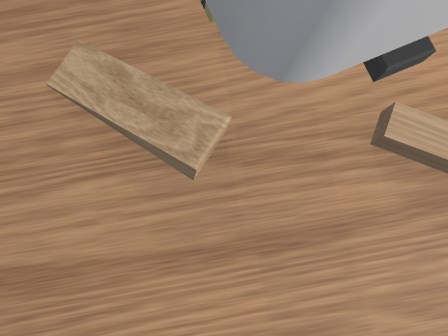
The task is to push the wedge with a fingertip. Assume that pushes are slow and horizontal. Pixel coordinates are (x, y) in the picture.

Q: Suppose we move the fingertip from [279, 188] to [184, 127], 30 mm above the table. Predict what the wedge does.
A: It slides along with almost no turn.
